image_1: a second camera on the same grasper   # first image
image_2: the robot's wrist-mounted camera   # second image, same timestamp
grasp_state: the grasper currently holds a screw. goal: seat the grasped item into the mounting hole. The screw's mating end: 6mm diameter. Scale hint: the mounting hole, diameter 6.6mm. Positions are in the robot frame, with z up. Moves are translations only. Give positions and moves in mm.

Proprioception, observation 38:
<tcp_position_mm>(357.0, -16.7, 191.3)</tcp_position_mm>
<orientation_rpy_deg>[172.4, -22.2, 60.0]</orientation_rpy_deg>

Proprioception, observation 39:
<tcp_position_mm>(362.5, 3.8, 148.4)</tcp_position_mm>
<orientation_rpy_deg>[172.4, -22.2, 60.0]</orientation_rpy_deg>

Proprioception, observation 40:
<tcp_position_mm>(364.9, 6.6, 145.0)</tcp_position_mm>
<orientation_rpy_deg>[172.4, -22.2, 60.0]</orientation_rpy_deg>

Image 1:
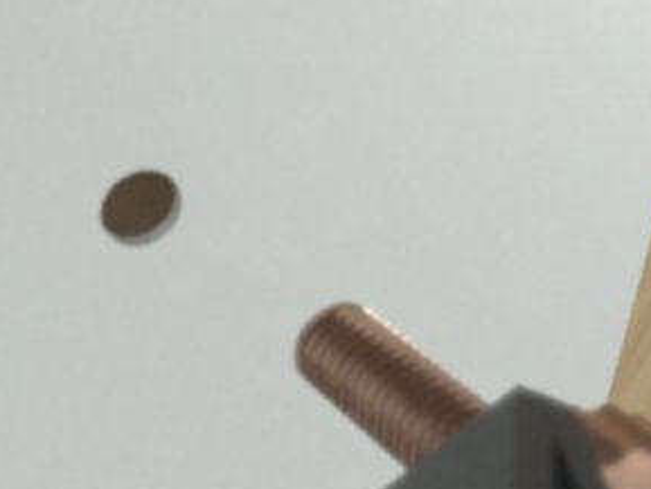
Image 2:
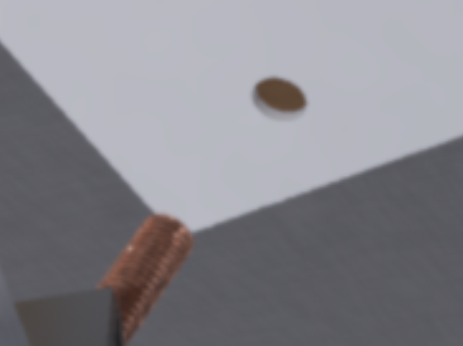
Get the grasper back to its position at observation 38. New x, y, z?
(357.0, -16.7, 191.3)
